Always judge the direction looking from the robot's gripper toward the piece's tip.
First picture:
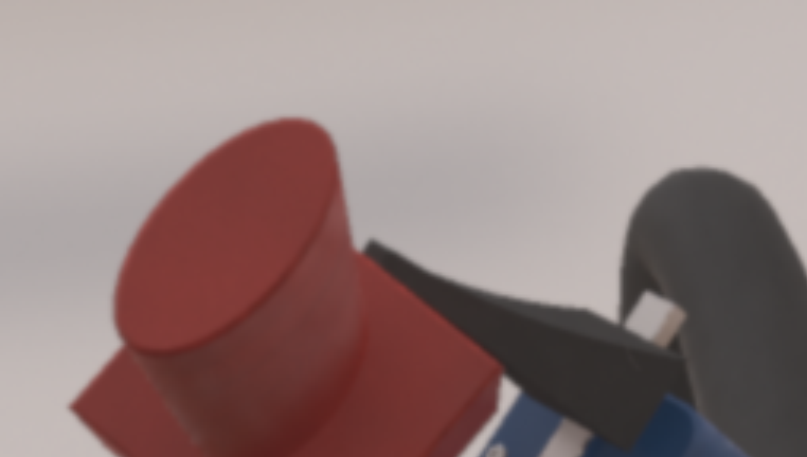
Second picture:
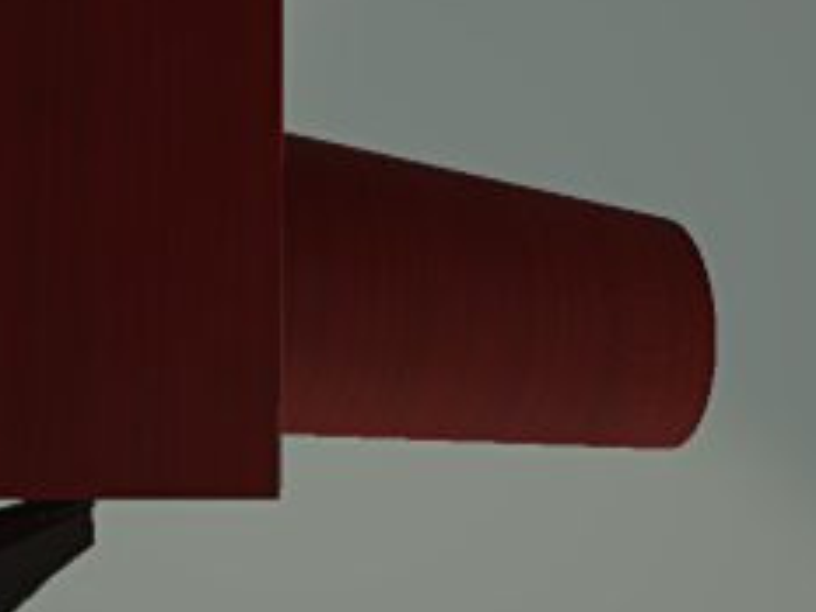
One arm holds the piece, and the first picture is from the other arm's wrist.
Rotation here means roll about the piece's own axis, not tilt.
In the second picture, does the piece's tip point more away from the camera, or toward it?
away

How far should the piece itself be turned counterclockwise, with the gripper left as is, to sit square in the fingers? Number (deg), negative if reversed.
-7

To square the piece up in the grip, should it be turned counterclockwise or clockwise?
clockwise
